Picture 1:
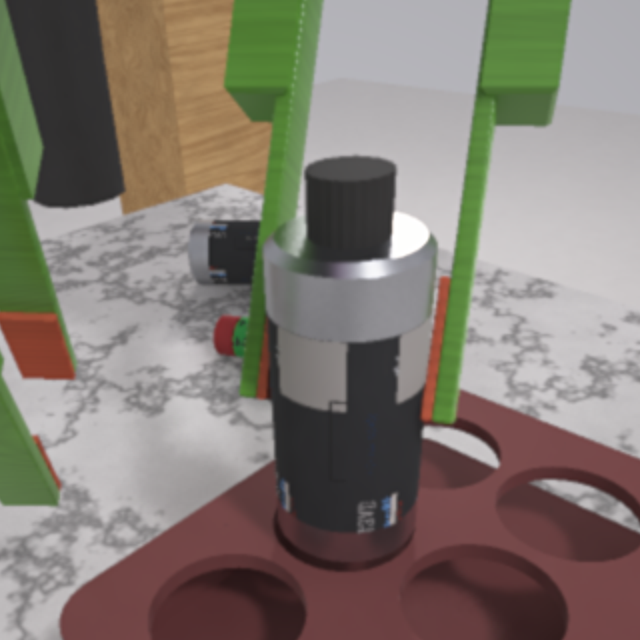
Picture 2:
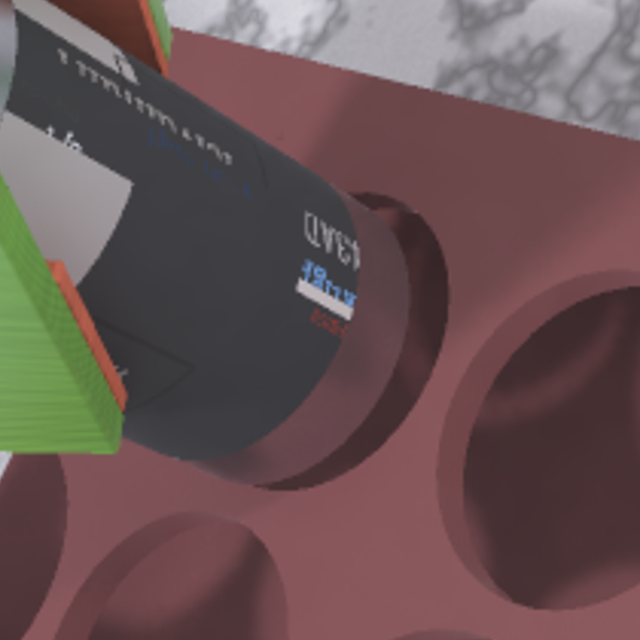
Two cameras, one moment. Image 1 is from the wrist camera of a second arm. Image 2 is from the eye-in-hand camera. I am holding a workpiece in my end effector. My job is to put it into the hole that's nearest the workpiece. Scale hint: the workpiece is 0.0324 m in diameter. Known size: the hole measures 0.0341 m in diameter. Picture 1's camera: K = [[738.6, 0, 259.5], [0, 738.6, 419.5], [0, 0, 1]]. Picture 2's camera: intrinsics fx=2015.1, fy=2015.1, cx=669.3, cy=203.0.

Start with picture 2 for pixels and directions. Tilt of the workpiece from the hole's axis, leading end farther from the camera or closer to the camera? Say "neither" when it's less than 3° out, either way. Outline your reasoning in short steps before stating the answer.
Leading end at [297, 343]
30 mm back along its center line: [96, 236]
If it were straight, that would be at [94, 233]
The difference has a component of 2.6 px closer to the camera
At about 6.54 px/mm, that's 2.6 / 6.54 = 0.4 mm
Its back end leans asin(0.4 / 30) = 1° that way, so its leading end points farther from the camera
Answer: neither
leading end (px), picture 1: [346, 519]
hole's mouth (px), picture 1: [343, 520]
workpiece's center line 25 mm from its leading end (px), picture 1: [347, 433]
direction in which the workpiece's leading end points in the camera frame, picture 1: [0.06, 0.83, 0.56]
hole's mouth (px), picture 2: [319, 337]
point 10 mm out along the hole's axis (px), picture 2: [258, 303]
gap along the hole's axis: 1.8 mm
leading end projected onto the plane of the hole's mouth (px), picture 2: [308, 349]
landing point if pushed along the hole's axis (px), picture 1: [346, 524]
